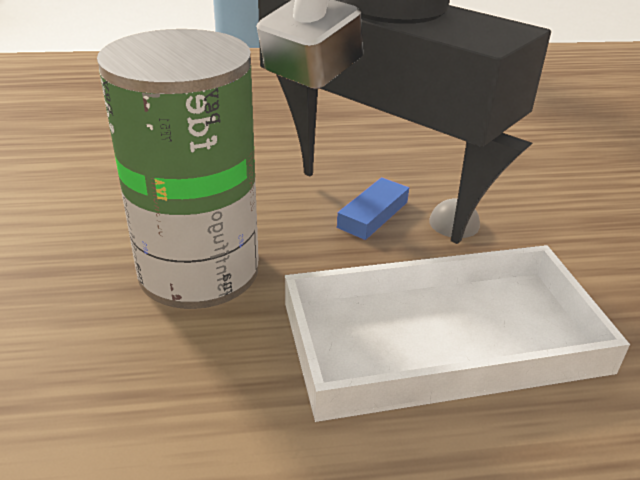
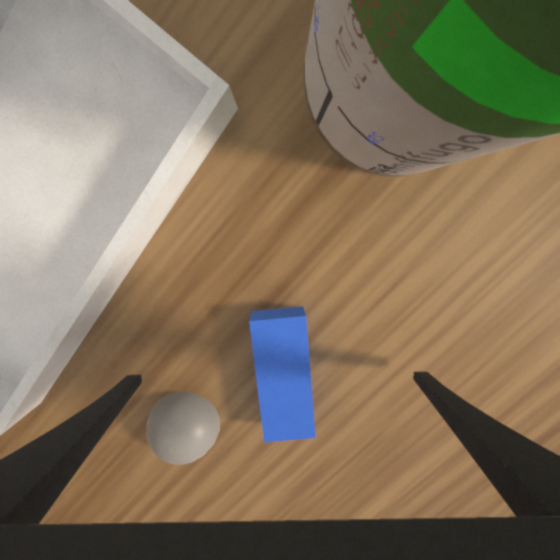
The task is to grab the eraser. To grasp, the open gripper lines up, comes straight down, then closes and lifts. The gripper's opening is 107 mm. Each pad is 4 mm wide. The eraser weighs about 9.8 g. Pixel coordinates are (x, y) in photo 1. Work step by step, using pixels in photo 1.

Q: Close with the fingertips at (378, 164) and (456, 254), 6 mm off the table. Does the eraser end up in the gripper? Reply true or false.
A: Way in: clear.
The fingers overlap it by 5 mm from their tips.
They only catch its edge, so the first finger pushes it aside.
Answer: false
